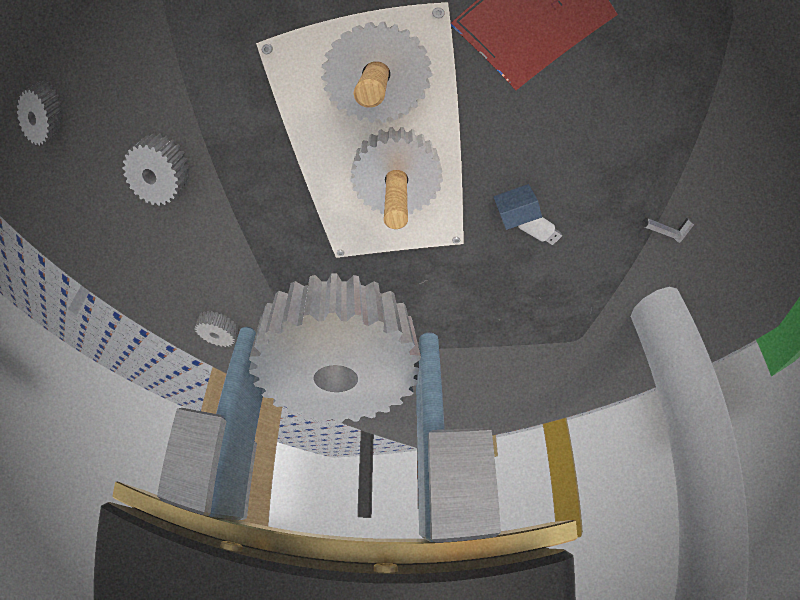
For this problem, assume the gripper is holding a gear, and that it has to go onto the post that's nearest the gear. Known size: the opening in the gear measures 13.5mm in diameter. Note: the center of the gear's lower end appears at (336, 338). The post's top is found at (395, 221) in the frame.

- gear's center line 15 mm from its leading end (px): (335, 373)
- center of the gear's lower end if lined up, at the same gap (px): (393, 343)
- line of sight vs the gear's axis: 45°
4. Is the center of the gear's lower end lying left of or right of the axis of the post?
left
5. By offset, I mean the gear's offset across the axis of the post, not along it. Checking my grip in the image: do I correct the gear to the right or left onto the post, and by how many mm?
Right, 19.6 mm
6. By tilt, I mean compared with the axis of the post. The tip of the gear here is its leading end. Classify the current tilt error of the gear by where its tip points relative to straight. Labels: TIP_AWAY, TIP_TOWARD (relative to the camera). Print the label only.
TIP_AWAY
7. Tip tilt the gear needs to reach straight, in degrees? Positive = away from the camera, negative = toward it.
-15°
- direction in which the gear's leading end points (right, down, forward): [-0.14, -0.62, 0.77]
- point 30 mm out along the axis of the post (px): (394, 267)
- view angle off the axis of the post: 38°
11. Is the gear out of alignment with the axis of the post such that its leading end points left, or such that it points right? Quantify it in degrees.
left, 6°
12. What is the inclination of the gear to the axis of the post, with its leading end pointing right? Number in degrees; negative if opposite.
-6
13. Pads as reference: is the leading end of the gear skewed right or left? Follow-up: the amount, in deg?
left, 7°
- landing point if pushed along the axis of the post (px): (354, 218)
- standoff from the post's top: 65.4 mm
